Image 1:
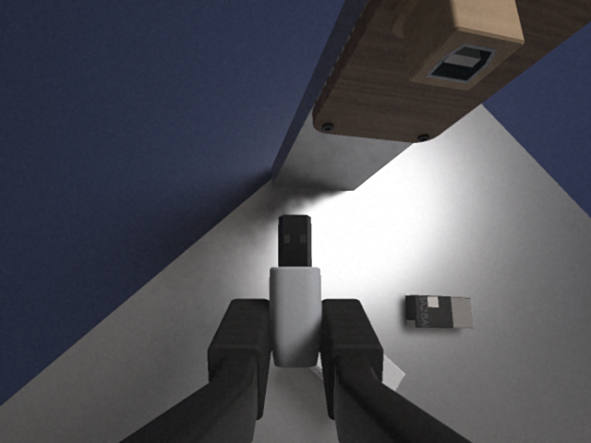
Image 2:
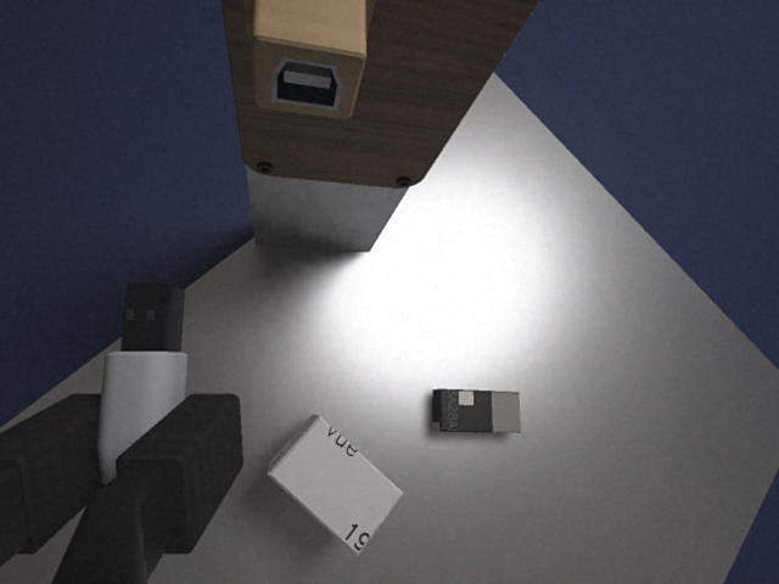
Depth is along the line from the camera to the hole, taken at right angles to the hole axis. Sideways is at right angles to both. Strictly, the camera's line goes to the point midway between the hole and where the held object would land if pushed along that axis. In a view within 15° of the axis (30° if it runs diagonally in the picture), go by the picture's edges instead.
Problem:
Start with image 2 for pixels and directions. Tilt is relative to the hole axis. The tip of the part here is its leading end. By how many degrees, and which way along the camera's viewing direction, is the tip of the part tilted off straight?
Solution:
5° toward the camera
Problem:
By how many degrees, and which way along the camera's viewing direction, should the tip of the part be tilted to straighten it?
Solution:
5° away from the camera
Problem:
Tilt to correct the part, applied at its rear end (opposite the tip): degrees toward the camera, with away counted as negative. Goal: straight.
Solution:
5°
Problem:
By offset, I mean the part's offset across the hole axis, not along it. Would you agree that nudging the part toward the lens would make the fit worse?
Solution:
No
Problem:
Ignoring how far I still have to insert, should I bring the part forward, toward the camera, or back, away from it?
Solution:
I should bring it forward.
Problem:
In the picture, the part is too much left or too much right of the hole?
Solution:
Too much left
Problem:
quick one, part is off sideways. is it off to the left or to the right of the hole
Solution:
to the left
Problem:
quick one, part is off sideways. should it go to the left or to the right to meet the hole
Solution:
to the right
